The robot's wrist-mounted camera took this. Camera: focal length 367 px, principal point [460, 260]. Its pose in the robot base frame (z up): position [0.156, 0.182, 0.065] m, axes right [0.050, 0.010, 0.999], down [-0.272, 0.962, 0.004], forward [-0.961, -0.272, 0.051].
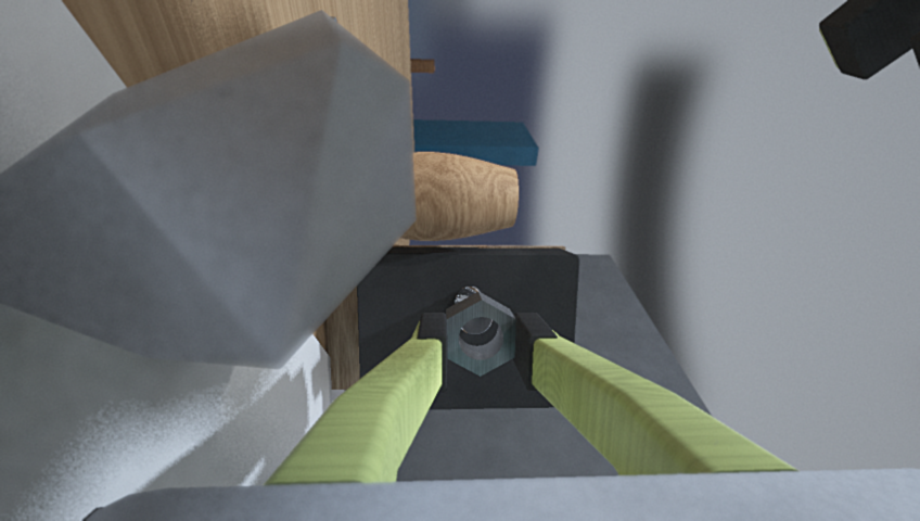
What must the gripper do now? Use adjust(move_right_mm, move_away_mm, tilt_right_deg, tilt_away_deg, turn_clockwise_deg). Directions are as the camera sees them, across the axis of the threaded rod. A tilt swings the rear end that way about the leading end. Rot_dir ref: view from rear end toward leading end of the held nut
adjust(0.0, -0.2, 0, 0, 0)

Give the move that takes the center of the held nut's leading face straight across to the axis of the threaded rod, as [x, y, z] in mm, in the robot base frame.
[0.1, -0.1, 0.0]

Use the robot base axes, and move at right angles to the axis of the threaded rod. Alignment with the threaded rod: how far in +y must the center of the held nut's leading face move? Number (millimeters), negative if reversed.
-0.1

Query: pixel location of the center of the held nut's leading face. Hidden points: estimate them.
[477, 326]

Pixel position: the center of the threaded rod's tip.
[475, 318]

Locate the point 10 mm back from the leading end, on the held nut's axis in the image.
[480, 335]

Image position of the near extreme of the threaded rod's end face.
[470, 302]

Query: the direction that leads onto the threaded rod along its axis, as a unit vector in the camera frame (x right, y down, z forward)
[-0.05, -0.16, 0.99]

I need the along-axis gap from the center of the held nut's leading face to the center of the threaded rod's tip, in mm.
10.7 mm

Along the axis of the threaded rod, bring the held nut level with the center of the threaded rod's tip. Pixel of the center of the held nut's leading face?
[475, 318]

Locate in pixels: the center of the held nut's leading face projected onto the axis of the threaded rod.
[477, 326]
